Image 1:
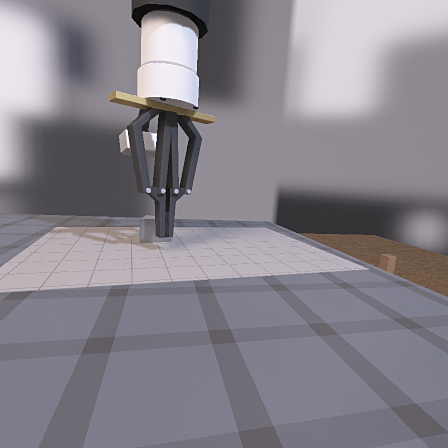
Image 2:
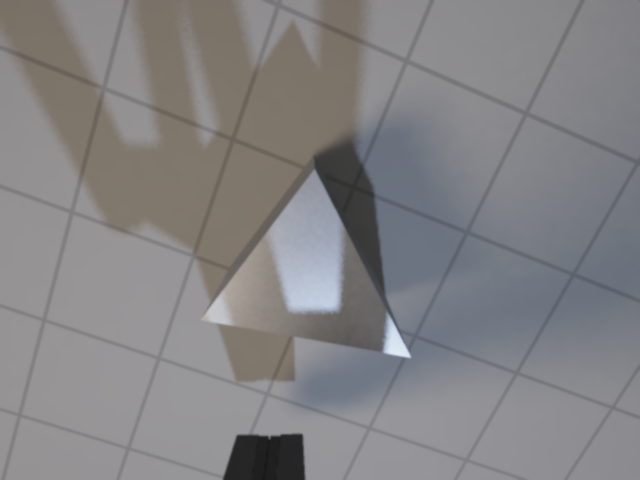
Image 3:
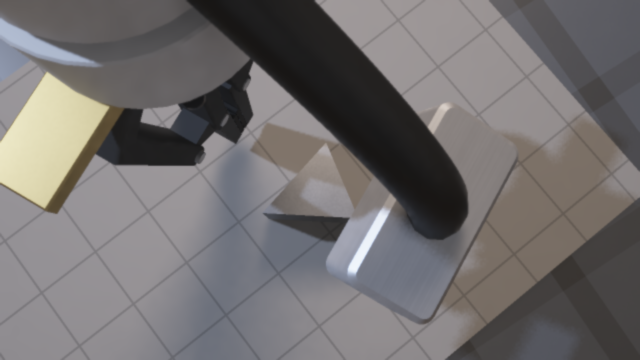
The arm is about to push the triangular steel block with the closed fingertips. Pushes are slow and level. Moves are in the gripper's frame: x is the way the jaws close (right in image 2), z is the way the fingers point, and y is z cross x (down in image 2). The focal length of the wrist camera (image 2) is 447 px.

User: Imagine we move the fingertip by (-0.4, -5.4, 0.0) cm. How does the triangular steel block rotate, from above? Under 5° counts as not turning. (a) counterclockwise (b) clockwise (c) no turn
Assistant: b

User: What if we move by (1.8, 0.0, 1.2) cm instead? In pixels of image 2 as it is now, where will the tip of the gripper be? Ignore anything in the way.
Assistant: (347, 418)

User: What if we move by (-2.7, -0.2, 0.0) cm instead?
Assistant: (149, 446)
